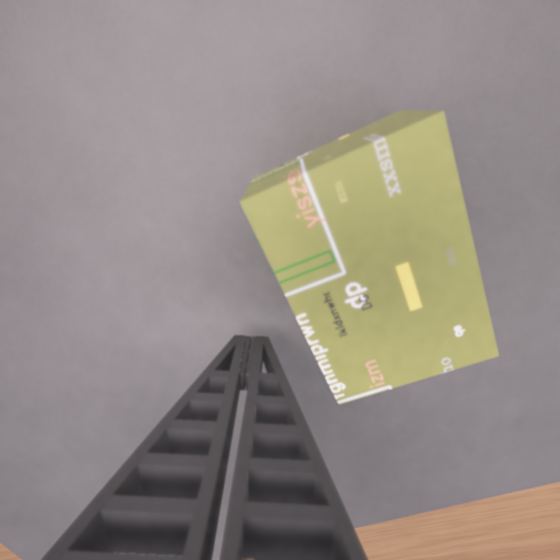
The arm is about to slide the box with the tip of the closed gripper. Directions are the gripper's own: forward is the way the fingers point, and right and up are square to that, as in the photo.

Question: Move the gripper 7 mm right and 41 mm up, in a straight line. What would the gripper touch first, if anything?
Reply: The box

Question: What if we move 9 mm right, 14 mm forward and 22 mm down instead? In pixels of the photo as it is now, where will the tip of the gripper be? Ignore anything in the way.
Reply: [274, 367]

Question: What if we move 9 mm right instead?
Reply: [275, 344]

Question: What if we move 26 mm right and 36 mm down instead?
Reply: [316, 420]
